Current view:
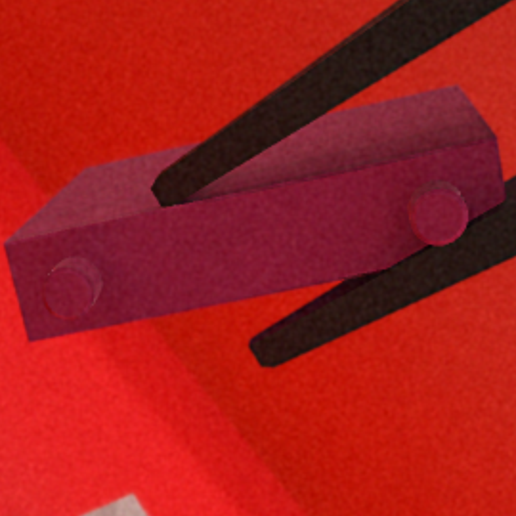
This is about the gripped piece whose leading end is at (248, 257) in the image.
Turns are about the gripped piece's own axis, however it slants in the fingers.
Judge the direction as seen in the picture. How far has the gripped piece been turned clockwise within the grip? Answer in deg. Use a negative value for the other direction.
19
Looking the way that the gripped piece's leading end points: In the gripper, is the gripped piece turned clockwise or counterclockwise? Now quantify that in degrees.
19 deg counterclockwise
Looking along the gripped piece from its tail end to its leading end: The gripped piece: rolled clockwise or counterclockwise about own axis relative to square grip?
Counterclockwise
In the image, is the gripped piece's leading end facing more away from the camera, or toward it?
Toward
